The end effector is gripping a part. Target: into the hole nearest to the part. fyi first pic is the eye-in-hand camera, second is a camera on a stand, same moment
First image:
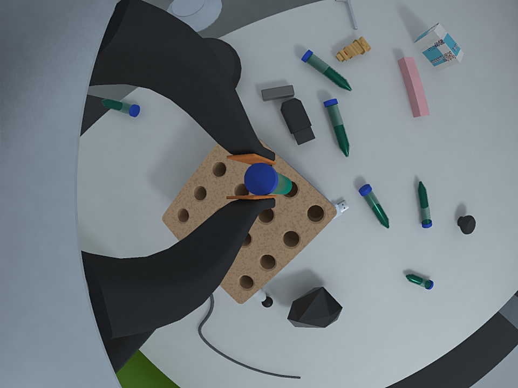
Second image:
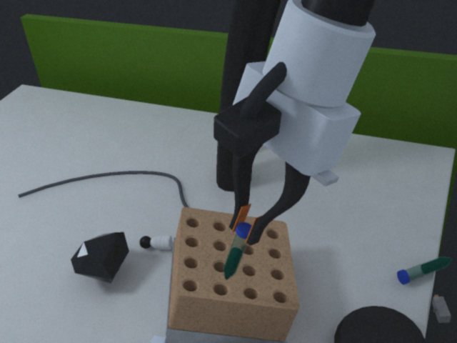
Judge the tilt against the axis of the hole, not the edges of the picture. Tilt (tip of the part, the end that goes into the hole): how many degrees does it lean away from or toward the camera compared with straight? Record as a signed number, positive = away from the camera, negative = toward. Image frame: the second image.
-2°
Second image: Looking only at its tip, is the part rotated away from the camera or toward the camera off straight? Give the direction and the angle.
Toward the camera, 2°
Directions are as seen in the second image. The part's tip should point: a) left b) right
b
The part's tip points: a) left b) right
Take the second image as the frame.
a
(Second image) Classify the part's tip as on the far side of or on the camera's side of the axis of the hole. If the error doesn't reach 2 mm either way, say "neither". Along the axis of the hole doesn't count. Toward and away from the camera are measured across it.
neither
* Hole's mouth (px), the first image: (289, 189)
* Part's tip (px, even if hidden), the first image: (286, 186)
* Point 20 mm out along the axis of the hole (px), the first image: (286, 188)
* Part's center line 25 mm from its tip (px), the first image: (279, 184)
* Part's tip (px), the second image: (226, 278)
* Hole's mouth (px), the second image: (221, 288)
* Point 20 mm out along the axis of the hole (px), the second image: (225, 276)
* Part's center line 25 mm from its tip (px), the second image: (232, 262)
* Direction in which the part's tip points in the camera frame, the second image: [-0.27, 0.78, 0.56]
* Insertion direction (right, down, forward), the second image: [-0.21, 0.78, 0.58]
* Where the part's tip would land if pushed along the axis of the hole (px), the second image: (222, 289)
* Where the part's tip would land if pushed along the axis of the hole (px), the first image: (288, 186)
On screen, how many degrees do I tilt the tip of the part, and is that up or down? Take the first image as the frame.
2°, up
